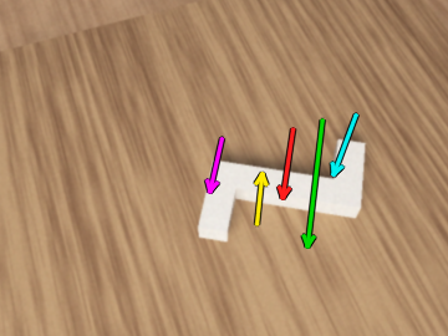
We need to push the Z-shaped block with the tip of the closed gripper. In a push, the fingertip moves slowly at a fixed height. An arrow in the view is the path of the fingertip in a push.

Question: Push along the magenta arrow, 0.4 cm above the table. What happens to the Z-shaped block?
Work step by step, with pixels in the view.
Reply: The push goes from (222, 138) to (210, 191).
In the view, it goes mostly down.
The center of mass is at (284, 188).
The push's line passes left of the center of mass.
Pushing down, left of the center of mass, turns it counterclockwise.
Answer: It slides, and turns counterclockwise by about 25° (seen from above).
